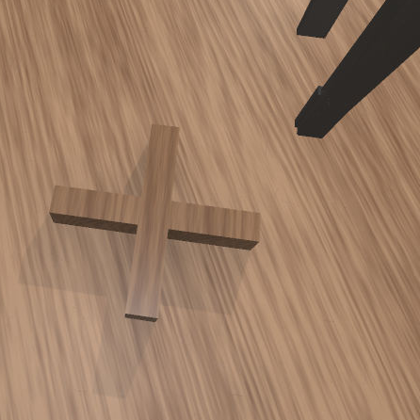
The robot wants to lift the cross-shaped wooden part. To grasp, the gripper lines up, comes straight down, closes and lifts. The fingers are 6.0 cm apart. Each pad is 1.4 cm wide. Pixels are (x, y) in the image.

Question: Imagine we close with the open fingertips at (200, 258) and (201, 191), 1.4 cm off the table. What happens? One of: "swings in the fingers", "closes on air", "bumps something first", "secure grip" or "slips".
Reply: secure grip
